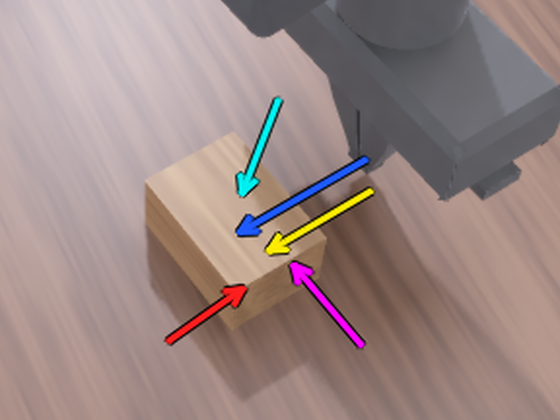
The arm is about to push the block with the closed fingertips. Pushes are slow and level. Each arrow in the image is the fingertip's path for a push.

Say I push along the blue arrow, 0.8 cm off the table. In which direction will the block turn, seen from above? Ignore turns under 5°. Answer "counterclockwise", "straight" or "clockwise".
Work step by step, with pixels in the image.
The push goes from (365, 159) to (240, 232).
In the image, it goes mostly left.
The center of mass is at (232, 229). Projected to the push's height, it's at (231, 238).
The push's line passes through the center of mass.
Pushing left, through the center of mass, slides it with almost no turn.
Answer: straight
